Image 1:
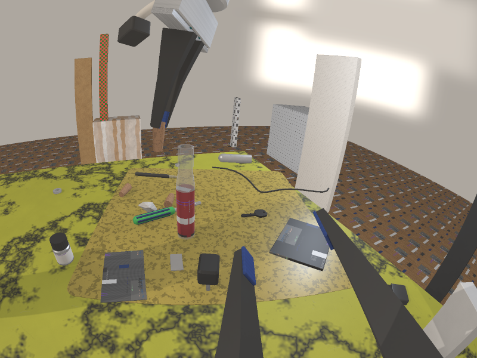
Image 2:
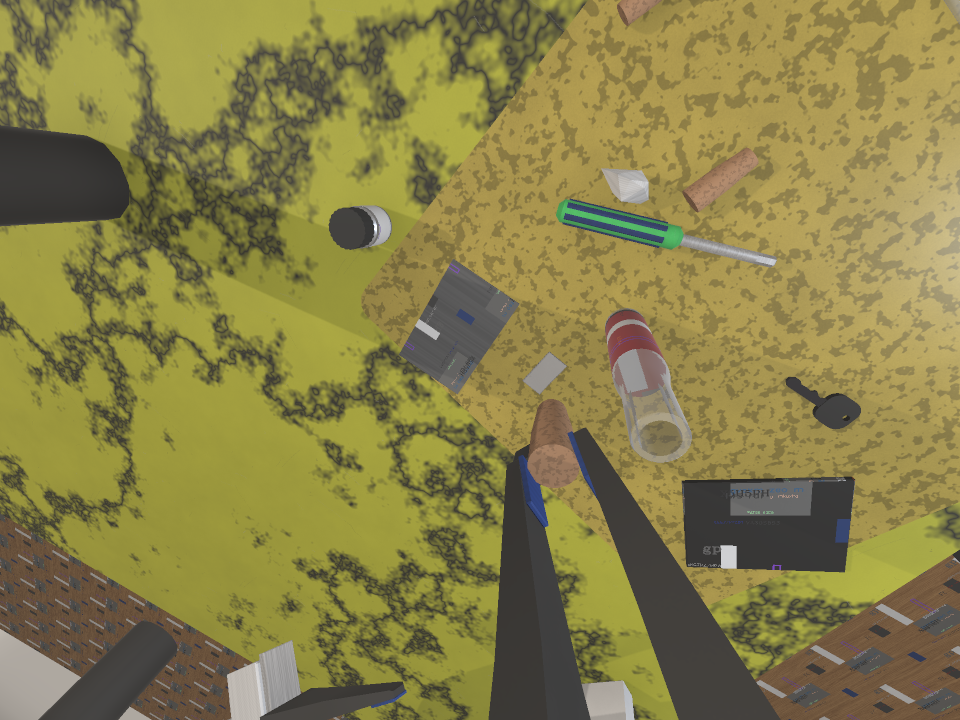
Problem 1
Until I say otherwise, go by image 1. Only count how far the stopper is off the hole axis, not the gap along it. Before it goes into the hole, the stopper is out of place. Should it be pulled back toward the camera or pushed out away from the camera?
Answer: Pushed out
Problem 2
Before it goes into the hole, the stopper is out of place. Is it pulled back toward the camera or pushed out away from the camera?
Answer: Pulled back
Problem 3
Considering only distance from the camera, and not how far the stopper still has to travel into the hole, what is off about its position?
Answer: It is too close to the camera
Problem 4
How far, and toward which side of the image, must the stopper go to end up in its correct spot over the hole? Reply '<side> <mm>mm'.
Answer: right 33.7mm
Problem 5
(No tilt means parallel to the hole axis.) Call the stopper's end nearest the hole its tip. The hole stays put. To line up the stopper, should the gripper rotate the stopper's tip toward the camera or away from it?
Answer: Rotate the tip 4° away from the camera.
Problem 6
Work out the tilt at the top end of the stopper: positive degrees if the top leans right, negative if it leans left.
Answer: +3°
